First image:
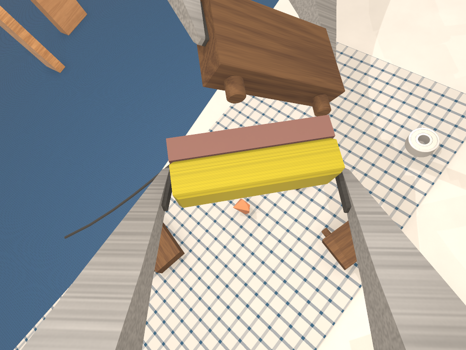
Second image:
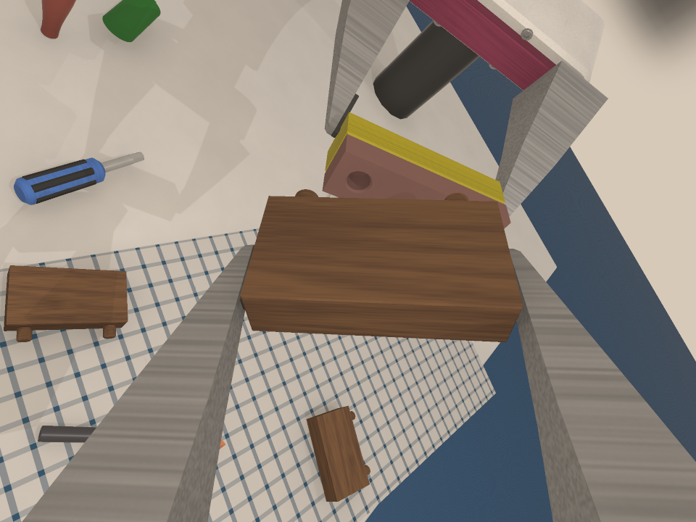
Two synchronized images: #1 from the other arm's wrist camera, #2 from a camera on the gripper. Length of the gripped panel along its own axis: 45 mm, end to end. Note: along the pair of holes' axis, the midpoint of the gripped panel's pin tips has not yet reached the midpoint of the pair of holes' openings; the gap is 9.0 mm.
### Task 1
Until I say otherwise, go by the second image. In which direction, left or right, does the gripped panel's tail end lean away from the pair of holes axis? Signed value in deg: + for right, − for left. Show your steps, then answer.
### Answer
Leading end at (380,199)
30 mm back along its center line: (378,272)
If it were straight, that would be at (380,273)
The difference has a component of 1.4 px left
At about 3.72 px/mm, that's 1.4 / 3.72 = 0.4 mm
Its tail end leans asin(0.4 / 30) = 1° that way, so its leading end points right
Answer: -1
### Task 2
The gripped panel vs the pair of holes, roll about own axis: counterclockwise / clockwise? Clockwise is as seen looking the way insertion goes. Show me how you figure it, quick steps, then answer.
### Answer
Across its leading end, its midline runs from (295,197) to (467,201)
Matched to the pair of holes, that would run from (301,165) to (452,229)
So it's rolled about 27° counterclockwise
Answer: counterclockwise
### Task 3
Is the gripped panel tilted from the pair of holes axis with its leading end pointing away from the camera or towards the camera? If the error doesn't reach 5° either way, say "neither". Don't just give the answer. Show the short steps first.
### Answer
If it were straight, the gripped panel would be seen about 42° from end-on
It's seen about 41° from end-on
Its tail end leans 42 - 41 = 1° towards the camera, so its leading end points away from the camera
Answer: neither
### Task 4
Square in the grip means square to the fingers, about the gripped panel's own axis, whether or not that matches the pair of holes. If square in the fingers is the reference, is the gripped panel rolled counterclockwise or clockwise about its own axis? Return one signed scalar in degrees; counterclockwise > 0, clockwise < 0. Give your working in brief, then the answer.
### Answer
Across its leading end, its midline runs from (295,197) to (467,201)
Square in the fingers, that would run from (295,197) to (467,201)
So it's rolled about 0°
Answer: 0
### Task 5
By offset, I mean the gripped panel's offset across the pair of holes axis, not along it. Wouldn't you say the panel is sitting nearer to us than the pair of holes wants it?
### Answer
Yes
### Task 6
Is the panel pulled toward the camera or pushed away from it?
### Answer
pulled
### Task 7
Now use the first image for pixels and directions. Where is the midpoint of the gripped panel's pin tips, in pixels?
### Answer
(284,106)
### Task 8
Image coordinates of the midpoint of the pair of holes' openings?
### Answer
(247,136)
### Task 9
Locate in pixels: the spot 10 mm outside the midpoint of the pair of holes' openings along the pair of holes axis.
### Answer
(242,115)
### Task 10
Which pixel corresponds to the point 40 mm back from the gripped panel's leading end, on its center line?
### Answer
(266,30)
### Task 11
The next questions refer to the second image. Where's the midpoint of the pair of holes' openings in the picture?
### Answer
(418,207)
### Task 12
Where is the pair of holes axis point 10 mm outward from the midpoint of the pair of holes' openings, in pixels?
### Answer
(420,227)
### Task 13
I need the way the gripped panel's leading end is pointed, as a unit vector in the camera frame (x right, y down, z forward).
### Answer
[0.07, -0.74, 0.67]
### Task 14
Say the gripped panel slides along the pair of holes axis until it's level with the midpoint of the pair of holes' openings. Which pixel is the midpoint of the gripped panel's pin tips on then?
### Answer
(380,180)
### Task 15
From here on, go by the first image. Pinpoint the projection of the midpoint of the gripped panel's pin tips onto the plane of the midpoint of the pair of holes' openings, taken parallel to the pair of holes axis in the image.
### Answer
(289,126)
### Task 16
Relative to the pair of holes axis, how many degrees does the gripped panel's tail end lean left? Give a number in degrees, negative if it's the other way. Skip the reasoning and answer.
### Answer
-1
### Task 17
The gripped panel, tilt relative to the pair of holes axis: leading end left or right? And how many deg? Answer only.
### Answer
left, 1°
